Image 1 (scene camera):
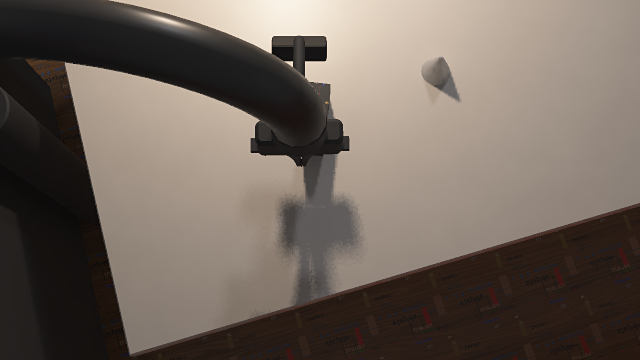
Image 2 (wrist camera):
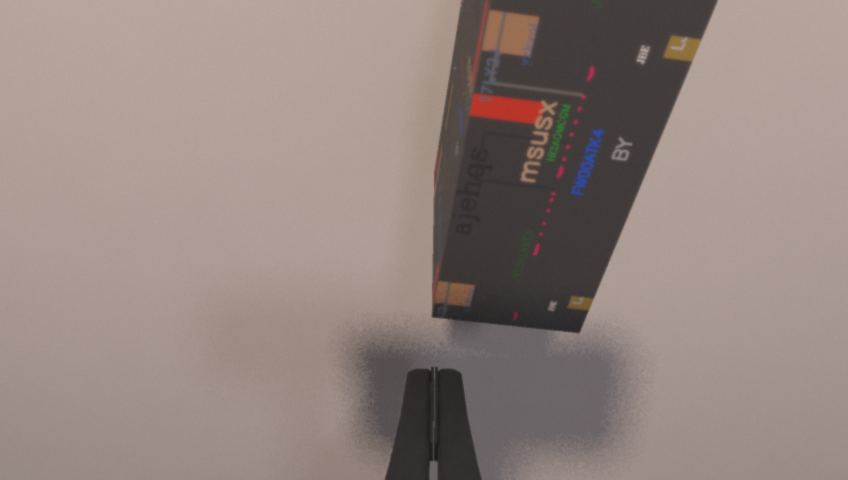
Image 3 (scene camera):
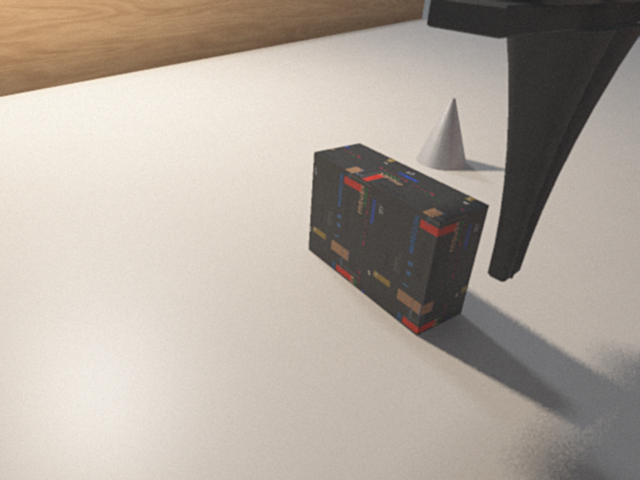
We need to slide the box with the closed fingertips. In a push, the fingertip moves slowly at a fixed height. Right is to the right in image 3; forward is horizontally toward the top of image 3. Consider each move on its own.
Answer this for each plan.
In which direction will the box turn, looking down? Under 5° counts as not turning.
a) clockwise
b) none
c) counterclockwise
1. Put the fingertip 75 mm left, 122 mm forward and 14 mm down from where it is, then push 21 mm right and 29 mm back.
b
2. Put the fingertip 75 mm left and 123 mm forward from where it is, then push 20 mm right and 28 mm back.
b
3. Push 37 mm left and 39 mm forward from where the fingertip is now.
a
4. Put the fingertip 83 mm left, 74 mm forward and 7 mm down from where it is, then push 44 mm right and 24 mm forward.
a
